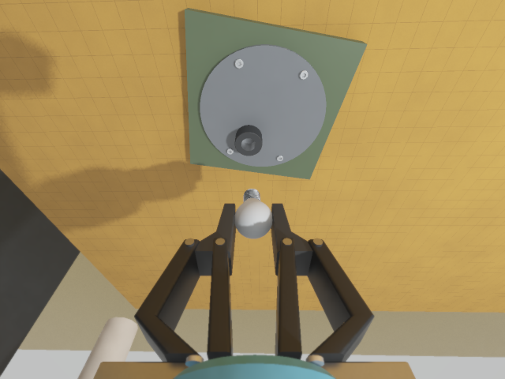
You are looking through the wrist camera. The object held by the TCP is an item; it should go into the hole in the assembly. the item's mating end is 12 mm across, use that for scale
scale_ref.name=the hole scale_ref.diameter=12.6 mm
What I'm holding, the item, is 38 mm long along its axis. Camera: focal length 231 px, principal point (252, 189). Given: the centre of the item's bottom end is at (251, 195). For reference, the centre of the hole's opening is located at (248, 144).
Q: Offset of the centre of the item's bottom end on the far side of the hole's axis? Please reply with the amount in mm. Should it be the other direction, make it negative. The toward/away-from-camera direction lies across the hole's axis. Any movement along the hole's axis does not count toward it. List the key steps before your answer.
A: Leading end at (251, 195), hole at (248, 144)
Gap along the axis ≈ 55.5 mm
Pushed straight in, it lands at (252, 151)
Its miss has a component of 6.6 px further from the camera
Scale that way ≈ 0.97 px/mm
Offset = 6.6 / 0.97 = 6.8 mm
Final answer: 6.8

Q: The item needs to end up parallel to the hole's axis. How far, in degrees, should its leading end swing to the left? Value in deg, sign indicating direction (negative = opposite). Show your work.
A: Leading end at (251, 195)
30 mm back along its center line: (253, 223)
If it were straight, that would be at (250, 228)
The difference has a component of 2.9 px to the right
At about 1.63 px/mm, that's 2.9 / 1.63 = 1.8 mm
Its rear end leans asin(1.8 / 30) = 3° that way, so its leading end points to the left
Final answer: -3

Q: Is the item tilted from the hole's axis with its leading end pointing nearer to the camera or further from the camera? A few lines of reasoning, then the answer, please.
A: Leading end at (251, 195)
30 mm back along its center line: (253, 223)
If it were straight, that would be at (250, 228)
The difference has a component of 5.2 px nearer to the camera
At about 1.02 px/mm, that's 5.2 / 1.02 = 5.1 mm
Its rear end leans asin(5.1 / 30) = 10° that way, so its leading end points further from the camera
Final answer: Further
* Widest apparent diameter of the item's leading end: 16 px
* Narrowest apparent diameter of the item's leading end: 13 px
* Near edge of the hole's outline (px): (248, 138)
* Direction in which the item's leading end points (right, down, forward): [-0.05, -0.55, 0.83]
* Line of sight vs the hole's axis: 32 degrees
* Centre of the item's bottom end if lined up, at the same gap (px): (245, 187)
